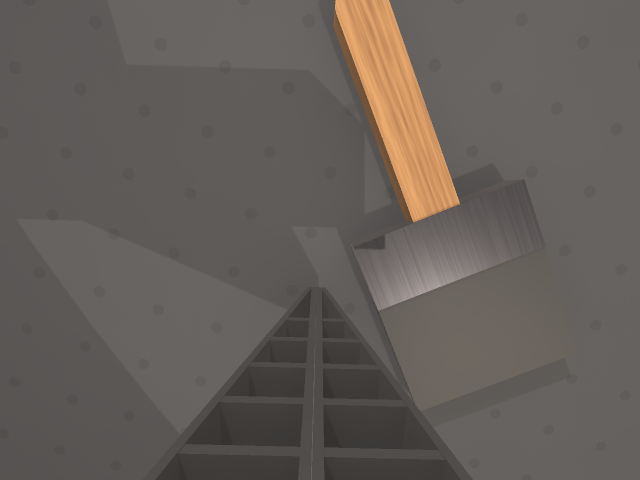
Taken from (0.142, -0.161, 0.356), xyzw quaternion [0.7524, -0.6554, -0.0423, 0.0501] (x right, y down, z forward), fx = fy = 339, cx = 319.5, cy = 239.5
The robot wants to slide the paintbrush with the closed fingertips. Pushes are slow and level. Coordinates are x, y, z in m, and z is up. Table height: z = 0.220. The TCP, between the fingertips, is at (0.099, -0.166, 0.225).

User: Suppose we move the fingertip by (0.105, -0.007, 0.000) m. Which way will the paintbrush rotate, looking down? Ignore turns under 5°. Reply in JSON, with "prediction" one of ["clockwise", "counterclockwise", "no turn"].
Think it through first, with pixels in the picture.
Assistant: The push goes from (316, 306) to (375, 29).
In the picture, it goes mostly up.
The center of mass is at (441, 240).
The push's line passes left of the center of mass.
Pushing up, left of the center of mass, turns it clockwise.
Answer: {"prediction": "clockwise"}

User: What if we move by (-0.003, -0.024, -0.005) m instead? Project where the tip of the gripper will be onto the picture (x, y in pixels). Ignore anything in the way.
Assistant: (373, 317)
